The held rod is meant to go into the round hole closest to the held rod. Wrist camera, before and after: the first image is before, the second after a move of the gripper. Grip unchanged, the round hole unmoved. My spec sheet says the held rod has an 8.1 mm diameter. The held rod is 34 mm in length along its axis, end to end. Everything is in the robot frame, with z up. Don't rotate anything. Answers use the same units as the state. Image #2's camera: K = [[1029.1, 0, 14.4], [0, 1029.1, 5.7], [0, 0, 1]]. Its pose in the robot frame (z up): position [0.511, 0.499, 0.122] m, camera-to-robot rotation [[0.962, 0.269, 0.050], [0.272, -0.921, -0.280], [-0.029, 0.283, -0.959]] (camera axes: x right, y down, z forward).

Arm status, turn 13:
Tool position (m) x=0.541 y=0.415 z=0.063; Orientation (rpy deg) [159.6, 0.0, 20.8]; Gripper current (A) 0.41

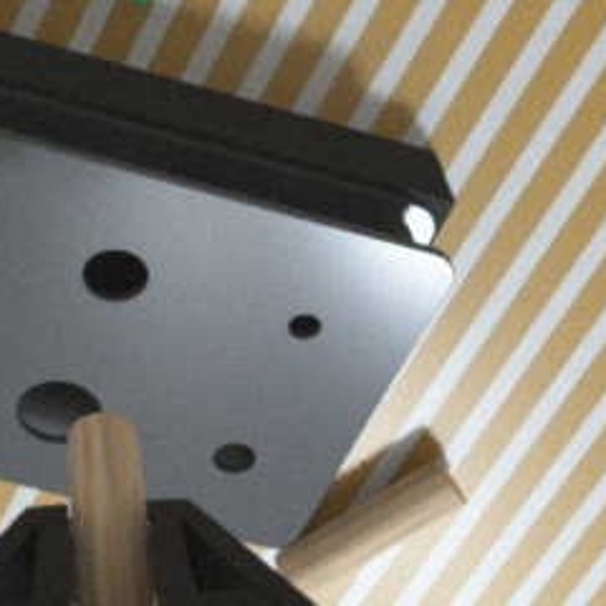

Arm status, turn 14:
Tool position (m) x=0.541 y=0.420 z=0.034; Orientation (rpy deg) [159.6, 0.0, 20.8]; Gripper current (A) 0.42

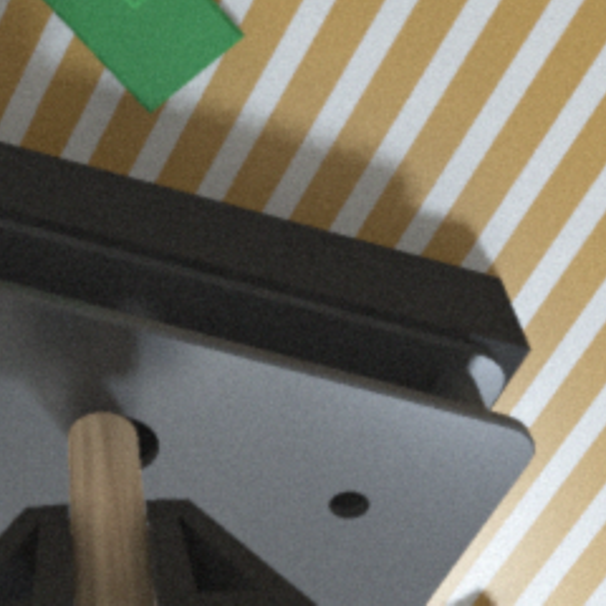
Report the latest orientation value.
[159.6, 0.0, 20.8]
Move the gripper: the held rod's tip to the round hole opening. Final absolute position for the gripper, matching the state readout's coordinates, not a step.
x=0.543 y=0.419 z=0.033
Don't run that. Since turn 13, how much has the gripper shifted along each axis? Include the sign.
x=0.000 y=0.005 z=-0.029
